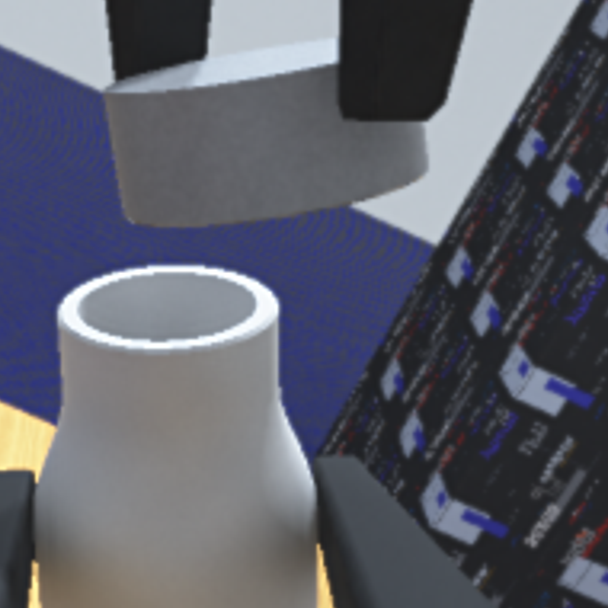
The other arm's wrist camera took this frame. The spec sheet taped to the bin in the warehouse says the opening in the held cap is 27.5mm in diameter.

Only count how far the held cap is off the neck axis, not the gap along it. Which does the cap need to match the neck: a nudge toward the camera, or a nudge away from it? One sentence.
It needs a nudge away from the camera.
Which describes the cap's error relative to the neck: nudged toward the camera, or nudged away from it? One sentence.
It's nudged toward the camera.
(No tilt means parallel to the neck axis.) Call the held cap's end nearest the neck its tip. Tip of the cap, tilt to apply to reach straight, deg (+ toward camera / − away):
-9°
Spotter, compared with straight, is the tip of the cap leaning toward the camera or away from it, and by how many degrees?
Toward the camera, 9°
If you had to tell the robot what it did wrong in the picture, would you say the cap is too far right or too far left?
I'd say it's too far right.
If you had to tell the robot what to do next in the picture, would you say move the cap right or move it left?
I'd say move it left.
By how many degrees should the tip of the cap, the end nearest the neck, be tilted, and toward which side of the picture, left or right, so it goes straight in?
7° to the left
